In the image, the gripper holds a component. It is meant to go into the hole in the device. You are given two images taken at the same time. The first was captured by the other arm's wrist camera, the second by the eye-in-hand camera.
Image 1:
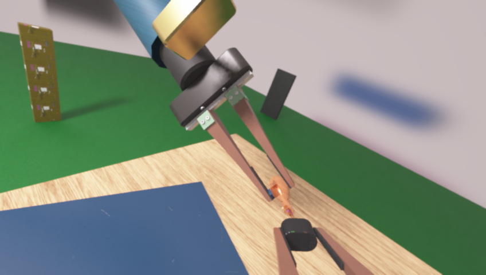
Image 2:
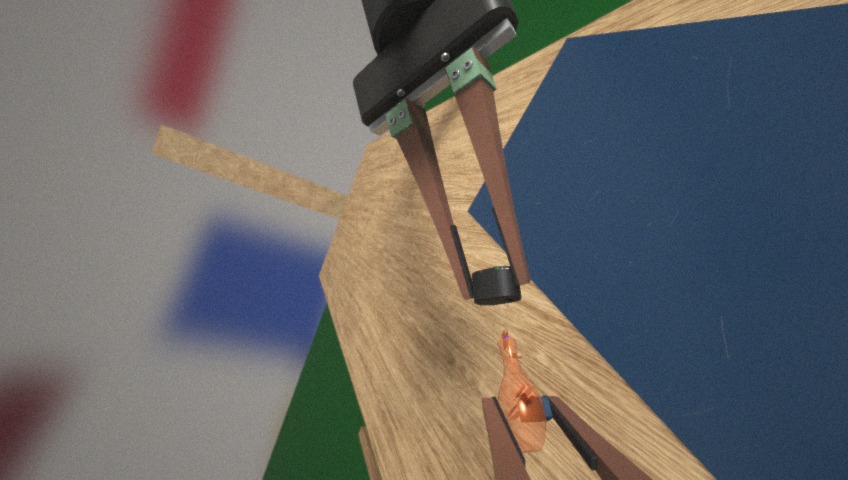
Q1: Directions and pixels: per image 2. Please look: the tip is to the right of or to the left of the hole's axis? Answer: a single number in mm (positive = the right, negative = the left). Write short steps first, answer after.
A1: Tip at (504, 331), hole at (510, 299)
Gap along the axis ≈ 15.2 mm
Pushed straight in, it lands at (501, 302)
Its miss has a component of 9.2 px to the left
Scale that way ≈ 1.98 px/mm
Offset = 9.2 / 1.98 = 4.6 mm
So: -4.6
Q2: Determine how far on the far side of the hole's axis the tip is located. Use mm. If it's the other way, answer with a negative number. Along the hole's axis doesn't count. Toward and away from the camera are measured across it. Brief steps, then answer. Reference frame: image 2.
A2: Image 2: tip at (504, 331), hole at (510, 299)
Image 1: tip at (291, 216), hole at (287, 226)
Let g be the gap along the axis, d the offset away from image 2's camera, and s the offset to the right in image 2
s ≈ -4.6 mm
In image 2 it looks 15.7 mm out along the axis: 0.98 g + 0.19 d = 15.7
In image 1 it looks 7.7 mm out along the axis: 0.67 g - 0.73 d - 0.15 s = 7.7
Solving: g = 15.2 mm, d = 4.3 mm
So: 4.3
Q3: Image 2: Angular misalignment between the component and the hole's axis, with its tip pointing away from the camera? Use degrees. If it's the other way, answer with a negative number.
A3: 16
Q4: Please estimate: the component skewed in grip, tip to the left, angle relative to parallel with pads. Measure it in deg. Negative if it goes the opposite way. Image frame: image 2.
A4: 2
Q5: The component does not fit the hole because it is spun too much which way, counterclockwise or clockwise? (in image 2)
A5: clockwise
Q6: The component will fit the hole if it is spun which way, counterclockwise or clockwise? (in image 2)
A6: counterclockwise
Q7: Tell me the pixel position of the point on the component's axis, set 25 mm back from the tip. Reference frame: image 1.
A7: (282, 195)
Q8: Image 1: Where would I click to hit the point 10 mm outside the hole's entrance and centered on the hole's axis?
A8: (285, 218)
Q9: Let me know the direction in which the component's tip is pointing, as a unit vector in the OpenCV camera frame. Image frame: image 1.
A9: [0.13, 0.47, -0.88]
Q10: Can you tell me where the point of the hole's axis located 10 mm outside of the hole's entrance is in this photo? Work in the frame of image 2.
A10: (512, 319)
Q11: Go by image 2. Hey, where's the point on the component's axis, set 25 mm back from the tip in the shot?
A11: (515, 383)
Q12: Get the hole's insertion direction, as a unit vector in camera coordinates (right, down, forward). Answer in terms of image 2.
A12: [-0.02, -0.92, 0.38]
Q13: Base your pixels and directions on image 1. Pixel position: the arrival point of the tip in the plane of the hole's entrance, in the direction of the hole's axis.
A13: (294, 229)
